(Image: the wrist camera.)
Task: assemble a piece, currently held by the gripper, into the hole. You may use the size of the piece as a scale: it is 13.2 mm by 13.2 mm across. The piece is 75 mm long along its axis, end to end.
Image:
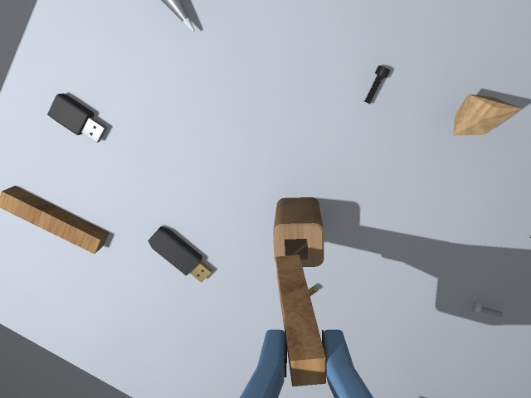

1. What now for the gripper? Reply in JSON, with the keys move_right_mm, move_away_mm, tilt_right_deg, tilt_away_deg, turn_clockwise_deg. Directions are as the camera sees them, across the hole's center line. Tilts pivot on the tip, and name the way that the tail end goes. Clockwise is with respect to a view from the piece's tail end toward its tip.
{"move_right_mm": 4.6, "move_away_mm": -4.5, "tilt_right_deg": -7, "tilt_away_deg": -3, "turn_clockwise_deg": 0}
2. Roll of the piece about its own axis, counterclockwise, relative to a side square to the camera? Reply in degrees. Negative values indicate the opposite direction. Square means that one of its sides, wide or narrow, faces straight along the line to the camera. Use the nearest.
-7
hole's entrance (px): (296, 249)
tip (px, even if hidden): (287, 265)
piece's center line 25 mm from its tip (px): (293, 292)
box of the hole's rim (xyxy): [284, 238, 307, 259]
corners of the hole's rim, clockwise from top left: (284, 239), (307, 238), (307, 259), (285, 259)
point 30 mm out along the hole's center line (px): (296, 276)
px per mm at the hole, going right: 1.7
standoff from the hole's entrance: 11.1 mm
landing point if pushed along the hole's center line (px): (288, 255)
